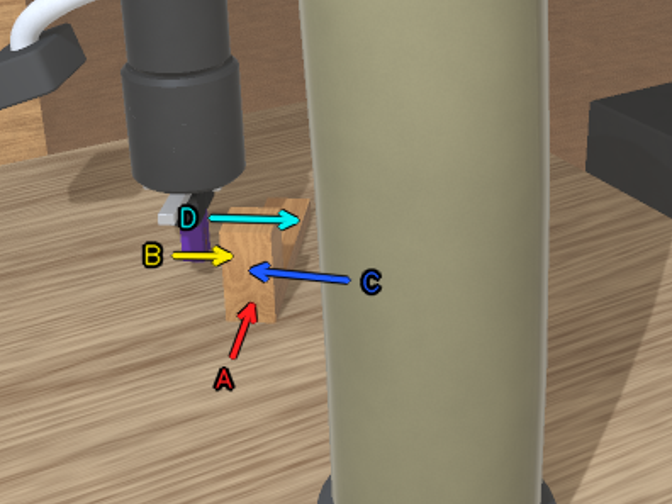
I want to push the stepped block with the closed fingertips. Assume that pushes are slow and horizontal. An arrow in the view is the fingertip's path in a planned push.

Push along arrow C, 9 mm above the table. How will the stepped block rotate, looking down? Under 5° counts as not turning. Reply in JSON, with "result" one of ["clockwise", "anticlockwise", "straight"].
{"result": "clockwise"}
